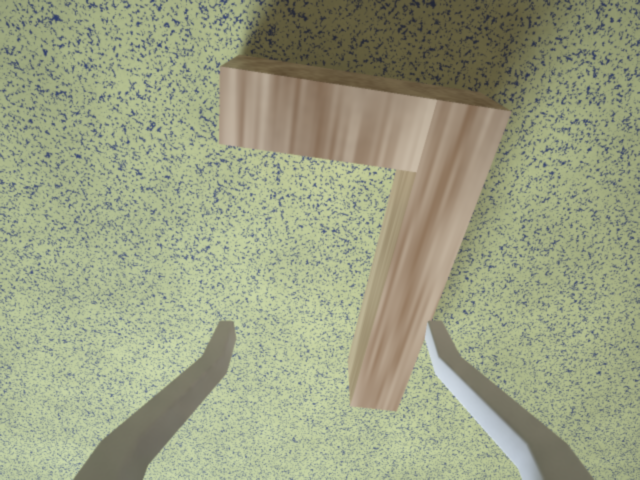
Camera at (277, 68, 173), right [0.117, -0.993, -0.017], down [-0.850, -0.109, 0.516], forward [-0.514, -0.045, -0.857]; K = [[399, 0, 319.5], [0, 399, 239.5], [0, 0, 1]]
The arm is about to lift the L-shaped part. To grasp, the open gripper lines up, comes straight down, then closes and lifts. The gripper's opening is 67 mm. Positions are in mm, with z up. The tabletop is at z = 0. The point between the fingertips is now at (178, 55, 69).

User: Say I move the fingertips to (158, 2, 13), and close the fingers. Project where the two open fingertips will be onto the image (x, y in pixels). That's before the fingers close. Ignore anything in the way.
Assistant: (361, 291) and (496, 290)

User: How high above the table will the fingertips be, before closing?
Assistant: 13 mm

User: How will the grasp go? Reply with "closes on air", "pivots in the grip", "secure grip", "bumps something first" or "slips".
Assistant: secure grip

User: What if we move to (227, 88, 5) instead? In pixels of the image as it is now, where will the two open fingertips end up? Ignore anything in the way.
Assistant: (187, 130) and (345, 128)

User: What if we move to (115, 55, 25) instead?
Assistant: (250, 359) and (377, 359)

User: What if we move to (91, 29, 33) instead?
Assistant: (294, 404) and (417, 404)

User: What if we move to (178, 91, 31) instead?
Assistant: (167, 260) and (323, 259)

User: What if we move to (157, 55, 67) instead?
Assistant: (236, 366) and (410, 366)

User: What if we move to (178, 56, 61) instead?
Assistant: (236, 313) and (418, 313)

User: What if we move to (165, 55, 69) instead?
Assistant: (235, 357) and (416, 357)
